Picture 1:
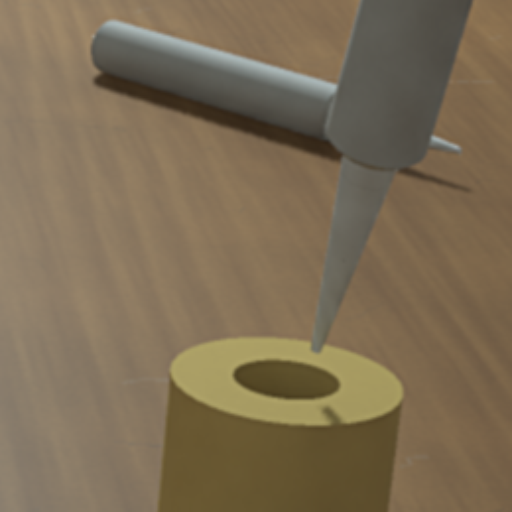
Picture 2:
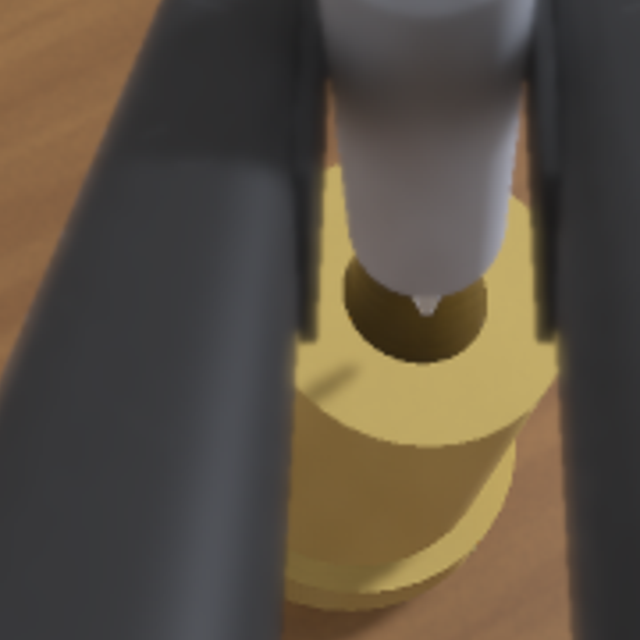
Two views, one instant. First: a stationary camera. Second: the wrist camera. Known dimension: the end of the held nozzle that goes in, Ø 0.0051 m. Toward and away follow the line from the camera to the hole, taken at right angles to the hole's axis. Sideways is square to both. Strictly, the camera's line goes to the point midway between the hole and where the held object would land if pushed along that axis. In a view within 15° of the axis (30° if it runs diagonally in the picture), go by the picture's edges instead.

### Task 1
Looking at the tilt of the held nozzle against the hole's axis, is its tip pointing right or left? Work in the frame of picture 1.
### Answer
Left
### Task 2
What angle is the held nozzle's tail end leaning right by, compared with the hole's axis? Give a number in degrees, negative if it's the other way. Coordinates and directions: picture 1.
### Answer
+8
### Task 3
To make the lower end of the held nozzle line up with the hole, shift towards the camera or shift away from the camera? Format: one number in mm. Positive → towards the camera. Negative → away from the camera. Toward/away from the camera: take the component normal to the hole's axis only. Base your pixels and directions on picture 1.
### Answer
-0.9
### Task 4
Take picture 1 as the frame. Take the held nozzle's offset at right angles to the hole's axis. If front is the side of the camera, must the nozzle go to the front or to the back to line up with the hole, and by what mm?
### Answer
To the back, 0.9 mm.
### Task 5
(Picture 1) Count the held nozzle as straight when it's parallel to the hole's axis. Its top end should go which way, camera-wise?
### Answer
Away from the camera.
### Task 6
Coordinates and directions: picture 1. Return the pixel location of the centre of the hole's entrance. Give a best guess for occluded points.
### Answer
[286, 379]
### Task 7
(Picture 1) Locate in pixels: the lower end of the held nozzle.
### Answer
[315, 349]
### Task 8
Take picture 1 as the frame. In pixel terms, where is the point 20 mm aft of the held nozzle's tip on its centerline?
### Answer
[367, 170]
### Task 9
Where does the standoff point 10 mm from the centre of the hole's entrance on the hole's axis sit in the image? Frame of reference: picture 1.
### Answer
[297, 277]
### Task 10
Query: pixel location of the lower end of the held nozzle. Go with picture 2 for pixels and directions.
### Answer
[426, 307]
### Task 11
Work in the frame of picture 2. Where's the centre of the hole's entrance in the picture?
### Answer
[415, 295]
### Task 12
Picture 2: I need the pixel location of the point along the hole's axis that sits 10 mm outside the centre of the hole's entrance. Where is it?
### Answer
[448, 229]
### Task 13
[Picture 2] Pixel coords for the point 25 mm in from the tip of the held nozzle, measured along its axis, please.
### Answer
[426, 212]
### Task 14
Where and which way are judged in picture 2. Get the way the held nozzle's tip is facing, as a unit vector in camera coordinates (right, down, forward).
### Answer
[0.00, 0.29, 0.96]
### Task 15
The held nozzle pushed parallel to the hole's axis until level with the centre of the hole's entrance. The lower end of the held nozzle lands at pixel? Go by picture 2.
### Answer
[415, 330]
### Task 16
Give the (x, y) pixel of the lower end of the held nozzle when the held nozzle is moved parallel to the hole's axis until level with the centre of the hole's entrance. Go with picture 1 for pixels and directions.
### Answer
[311, 386]
